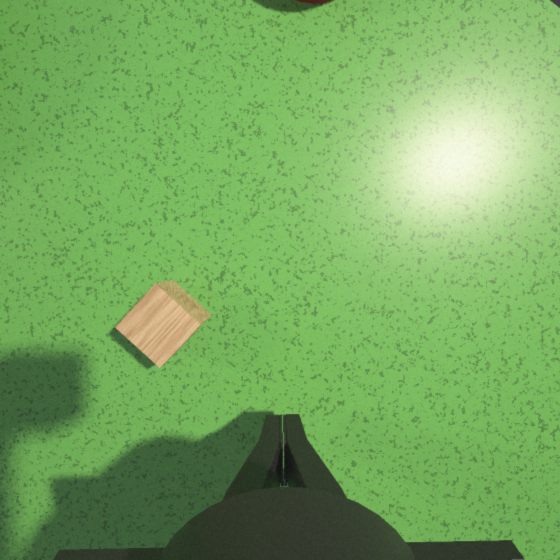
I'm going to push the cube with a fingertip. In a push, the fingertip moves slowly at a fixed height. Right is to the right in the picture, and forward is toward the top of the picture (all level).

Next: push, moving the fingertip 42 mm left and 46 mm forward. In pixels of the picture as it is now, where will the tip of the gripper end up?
[177, 321]

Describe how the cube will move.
It slides, and turns counterclockwise by about 45° (seen from above).

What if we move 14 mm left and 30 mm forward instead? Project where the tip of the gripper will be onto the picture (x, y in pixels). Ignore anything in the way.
[249, 361]

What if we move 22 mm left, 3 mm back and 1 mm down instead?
[229, 440]

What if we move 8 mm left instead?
[262, 434]

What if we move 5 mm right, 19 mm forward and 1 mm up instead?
[295, 390]

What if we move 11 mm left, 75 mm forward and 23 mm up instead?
[250, 247]

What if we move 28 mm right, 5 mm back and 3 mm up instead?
[352, 449]

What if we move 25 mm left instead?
[222, 434]
